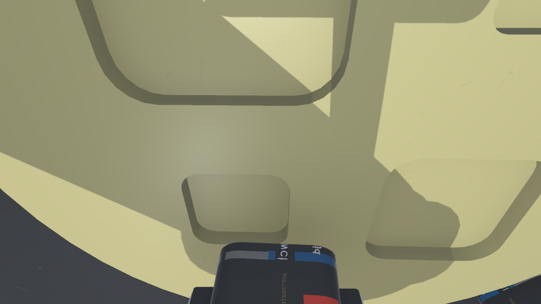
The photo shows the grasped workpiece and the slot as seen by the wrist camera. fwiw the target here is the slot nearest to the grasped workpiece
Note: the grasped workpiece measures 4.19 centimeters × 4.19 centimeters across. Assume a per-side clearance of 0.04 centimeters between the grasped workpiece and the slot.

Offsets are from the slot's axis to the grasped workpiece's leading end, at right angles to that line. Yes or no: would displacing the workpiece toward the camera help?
Yes

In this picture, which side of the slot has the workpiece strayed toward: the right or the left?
It has strayed toward the right.

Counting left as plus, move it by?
18 mm

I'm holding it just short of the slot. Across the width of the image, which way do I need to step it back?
To the left.

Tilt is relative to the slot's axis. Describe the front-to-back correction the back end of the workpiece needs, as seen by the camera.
Leaning toward the camera
